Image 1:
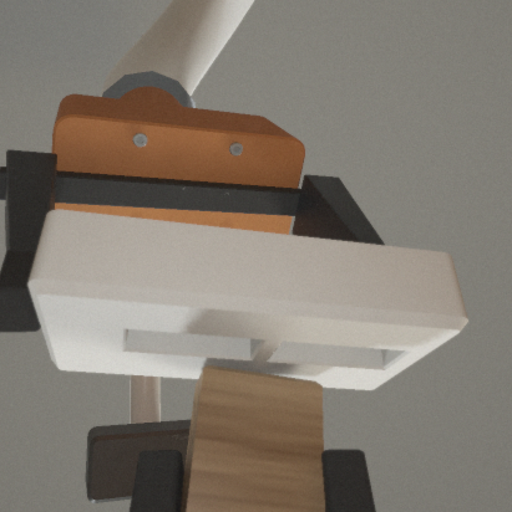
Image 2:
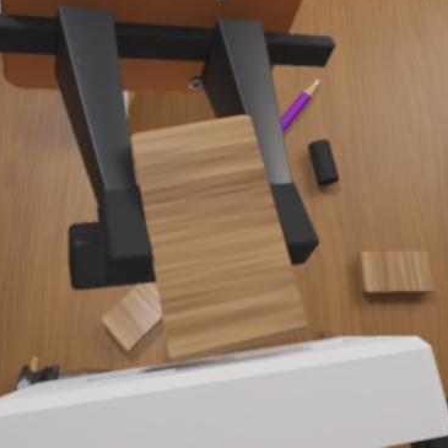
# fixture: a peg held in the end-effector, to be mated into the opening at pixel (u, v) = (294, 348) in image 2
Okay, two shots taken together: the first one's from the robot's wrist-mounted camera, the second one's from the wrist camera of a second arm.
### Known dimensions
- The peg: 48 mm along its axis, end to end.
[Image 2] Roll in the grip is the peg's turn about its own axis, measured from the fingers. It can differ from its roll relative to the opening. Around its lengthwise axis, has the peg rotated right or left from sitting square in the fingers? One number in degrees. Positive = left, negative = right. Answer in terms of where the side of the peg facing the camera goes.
13

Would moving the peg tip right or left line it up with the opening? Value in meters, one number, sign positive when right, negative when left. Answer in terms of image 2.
0.012

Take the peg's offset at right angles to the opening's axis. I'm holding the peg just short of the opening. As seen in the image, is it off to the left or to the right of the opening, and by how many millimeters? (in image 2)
To the left, 12 mm

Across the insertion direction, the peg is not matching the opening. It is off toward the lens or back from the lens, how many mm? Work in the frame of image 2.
Toward the lens, 16 mm.

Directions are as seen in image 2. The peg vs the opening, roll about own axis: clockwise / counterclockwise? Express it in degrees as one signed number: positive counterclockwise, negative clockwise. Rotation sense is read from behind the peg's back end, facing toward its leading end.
-1

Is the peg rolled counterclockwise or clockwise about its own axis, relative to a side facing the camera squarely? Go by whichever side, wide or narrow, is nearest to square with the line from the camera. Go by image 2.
counterclockwise

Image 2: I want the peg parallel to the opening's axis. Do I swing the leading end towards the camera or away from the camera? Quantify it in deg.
1° away

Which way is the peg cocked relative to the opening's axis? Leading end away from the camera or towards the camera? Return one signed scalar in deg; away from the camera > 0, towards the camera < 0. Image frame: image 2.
-1
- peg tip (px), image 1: [257, 379]
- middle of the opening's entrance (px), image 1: [337, 356]
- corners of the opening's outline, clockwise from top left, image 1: [283, 342], [408, 351], [384, 369], [269, 361]
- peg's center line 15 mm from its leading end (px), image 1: [253, 450]
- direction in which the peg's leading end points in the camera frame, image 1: [0.07, -0.79, 0.61]
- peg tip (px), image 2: [237, 348]
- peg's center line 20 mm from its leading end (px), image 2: [215, 249]
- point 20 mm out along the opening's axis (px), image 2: [277, 258]
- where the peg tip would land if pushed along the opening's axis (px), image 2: [239, 360]
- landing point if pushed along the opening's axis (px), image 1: [257, 370]

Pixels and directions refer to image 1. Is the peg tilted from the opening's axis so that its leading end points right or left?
right

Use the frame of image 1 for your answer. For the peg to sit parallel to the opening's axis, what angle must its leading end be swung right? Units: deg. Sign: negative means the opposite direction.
-4
